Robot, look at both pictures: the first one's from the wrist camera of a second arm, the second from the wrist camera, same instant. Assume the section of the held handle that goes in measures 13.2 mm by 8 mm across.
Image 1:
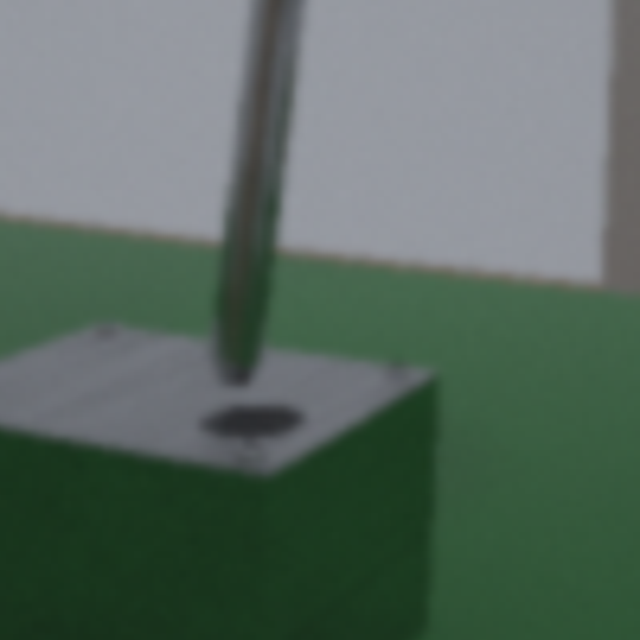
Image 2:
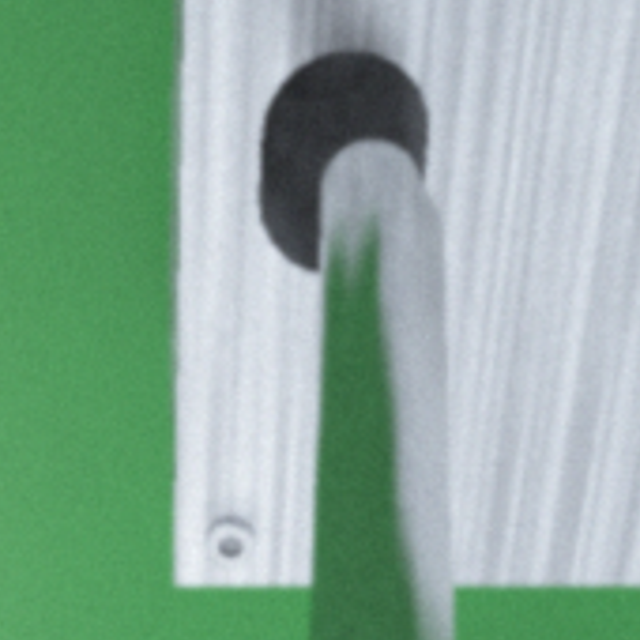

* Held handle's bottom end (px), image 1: (232,381)
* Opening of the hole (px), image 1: (253,421)
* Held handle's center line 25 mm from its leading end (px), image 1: (251,222)
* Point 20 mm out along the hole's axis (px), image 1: (255,295)
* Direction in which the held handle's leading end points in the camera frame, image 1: [-0.12, 0.99, 0.04]
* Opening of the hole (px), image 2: (342,167)
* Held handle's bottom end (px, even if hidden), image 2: (383,185)
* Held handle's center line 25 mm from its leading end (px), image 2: (383,362)
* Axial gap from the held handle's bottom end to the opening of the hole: 6.3 mm
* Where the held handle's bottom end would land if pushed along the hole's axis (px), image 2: (378,151)
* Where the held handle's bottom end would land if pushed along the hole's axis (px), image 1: (232,420)
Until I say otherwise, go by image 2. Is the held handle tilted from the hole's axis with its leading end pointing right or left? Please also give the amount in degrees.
5° right
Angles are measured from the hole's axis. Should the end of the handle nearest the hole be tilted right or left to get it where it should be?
left
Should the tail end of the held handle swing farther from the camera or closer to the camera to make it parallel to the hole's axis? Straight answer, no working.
Closer
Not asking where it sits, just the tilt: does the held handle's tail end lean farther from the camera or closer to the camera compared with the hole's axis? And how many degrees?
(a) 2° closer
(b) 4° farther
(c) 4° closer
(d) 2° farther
b
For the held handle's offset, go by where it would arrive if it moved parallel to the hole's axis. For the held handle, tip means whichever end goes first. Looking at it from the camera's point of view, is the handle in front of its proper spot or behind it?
front
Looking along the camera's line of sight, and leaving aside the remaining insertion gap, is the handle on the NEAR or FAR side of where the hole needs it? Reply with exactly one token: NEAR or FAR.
NEAR
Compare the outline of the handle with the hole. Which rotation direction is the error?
Counterclockwise
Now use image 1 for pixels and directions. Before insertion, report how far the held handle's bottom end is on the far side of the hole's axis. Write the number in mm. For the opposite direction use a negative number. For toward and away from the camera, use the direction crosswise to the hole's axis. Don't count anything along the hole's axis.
+0.2
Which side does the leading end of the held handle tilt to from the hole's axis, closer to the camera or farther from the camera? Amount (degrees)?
3° closer
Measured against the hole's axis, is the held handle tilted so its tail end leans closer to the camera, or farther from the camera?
Farther
